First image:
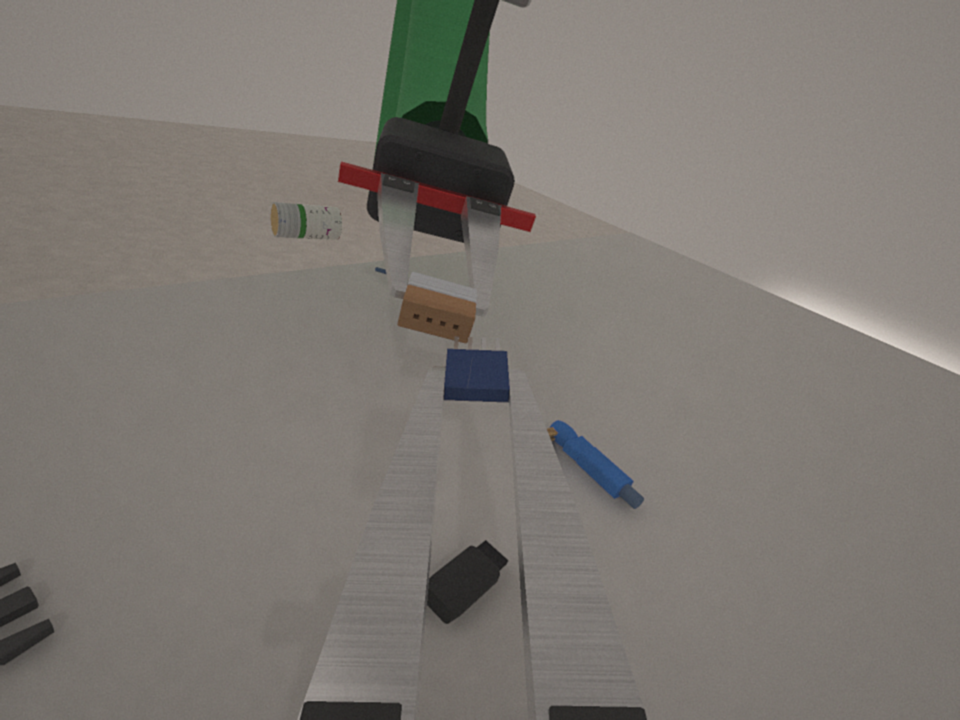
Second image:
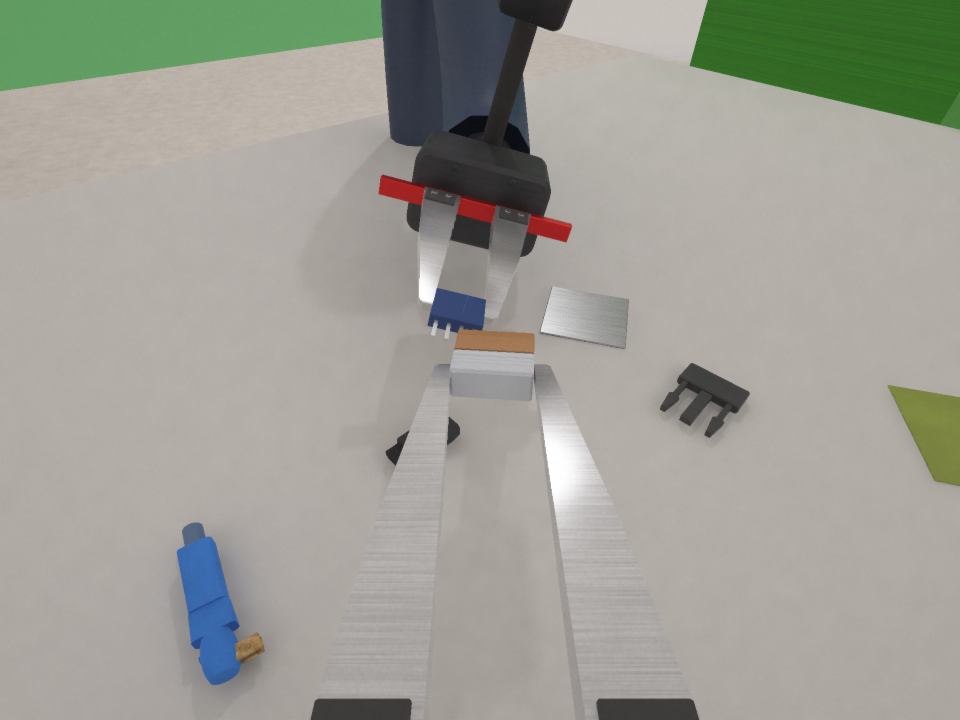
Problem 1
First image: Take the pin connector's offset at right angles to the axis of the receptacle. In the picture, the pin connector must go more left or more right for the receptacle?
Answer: More left

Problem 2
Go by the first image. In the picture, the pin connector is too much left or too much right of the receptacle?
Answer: Too much right

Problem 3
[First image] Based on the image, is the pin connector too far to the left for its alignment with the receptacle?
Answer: No

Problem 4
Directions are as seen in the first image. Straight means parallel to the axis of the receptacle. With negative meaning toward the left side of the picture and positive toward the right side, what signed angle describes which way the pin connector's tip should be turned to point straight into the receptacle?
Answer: +2°

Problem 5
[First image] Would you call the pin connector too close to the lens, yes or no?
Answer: No

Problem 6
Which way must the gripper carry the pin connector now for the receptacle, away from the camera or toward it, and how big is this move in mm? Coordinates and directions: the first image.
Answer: Toward the camera, 3.8 mm.

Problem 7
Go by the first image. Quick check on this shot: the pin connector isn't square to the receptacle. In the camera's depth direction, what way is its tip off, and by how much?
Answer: Toward the camera, 2°

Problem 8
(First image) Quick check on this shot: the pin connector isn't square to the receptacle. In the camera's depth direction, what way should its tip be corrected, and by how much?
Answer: Away from the camera, 2°

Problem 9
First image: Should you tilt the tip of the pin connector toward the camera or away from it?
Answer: away

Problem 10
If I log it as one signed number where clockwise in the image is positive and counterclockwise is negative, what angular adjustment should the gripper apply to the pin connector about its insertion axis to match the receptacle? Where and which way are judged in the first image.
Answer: 14°
